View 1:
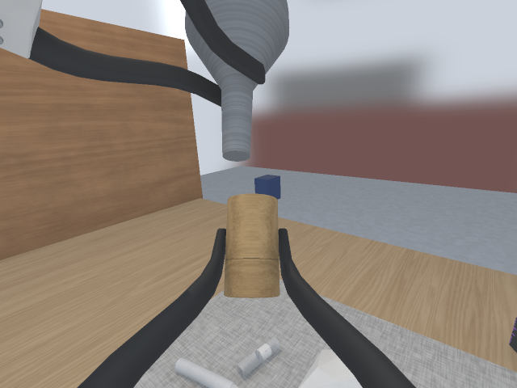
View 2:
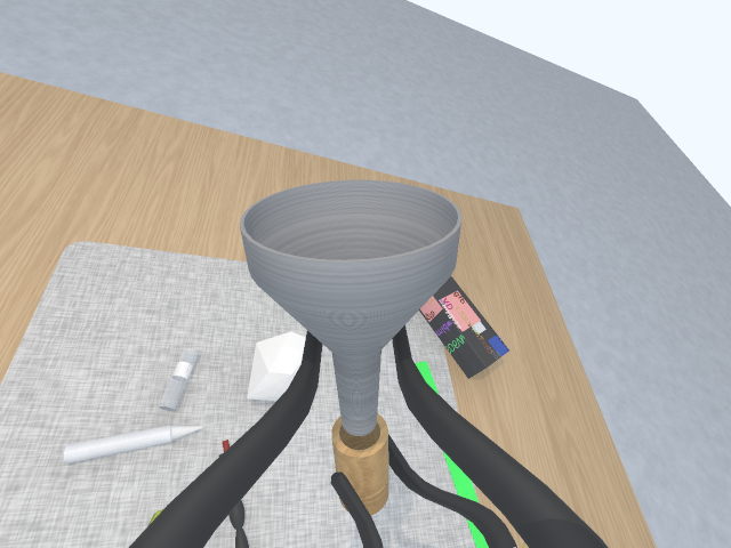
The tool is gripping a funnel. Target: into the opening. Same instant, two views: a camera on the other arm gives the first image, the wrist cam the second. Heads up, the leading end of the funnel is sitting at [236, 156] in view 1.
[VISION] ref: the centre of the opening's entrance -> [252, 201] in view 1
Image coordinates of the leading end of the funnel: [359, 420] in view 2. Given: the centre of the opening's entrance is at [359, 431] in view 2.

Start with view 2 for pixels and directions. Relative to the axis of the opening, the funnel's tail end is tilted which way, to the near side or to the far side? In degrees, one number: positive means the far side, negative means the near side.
-2
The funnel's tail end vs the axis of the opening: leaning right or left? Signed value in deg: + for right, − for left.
1
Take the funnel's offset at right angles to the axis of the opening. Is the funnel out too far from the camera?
No
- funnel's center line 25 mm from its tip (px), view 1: [237, 102]
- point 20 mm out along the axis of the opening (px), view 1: [252, 156]
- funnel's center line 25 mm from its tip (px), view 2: [357, 362]
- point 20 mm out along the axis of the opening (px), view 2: [357, 391]
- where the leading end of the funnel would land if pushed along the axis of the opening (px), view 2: [361, 454]
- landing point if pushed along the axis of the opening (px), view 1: [235, 196]
